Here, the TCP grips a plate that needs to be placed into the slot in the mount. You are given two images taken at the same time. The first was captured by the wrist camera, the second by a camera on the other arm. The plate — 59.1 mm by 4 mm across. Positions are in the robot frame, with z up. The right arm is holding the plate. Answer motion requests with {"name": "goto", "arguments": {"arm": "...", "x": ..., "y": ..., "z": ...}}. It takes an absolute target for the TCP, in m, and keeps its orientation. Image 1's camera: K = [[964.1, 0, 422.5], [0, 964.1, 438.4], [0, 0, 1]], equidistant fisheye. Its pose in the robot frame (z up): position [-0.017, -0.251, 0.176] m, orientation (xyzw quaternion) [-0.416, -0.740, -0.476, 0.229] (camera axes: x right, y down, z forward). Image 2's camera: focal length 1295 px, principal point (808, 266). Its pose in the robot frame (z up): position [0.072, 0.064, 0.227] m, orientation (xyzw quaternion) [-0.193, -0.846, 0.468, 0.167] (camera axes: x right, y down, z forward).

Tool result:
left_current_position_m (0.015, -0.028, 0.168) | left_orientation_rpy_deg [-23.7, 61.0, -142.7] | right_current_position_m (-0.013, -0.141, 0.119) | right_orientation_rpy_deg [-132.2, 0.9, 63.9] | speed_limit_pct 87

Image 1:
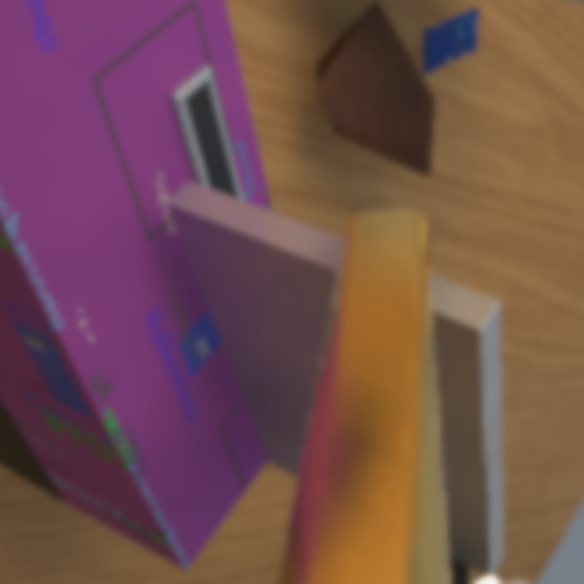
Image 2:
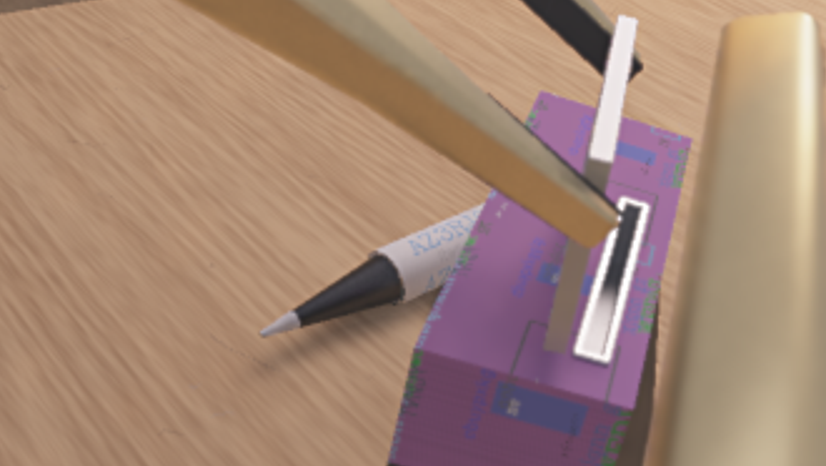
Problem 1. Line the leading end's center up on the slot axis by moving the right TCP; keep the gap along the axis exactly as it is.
{"name": "goto", "arguments": {"arm": "right", "x": -0.024, "y": -0.142, "z": 0.117}}
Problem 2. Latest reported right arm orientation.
[-132.2, 0.9, 63.9]
